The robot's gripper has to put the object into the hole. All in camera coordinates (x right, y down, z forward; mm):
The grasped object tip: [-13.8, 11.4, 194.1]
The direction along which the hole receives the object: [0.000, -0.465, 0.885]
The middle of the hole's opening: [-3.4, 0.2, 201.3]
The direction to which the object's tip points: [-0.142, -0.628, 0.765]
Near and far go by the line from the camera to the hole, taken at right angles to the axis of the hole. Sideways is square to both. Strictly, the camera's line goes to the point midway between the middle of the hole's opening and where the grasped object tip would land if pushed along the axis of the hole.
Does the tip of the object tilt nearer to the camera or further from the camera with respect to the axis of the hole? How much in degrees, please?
11 degrees nearer
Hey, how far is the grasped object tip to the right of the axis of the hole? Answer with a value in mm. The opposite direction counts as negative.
-9.7
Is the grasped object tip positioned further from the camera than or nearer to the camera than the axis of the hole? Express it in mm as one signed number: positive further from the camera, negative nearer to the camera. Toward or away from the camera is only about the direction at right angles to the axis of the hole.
7.5
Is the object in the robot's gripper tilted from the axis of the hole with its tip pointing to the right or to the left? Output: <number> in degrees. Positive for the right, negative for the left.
-9
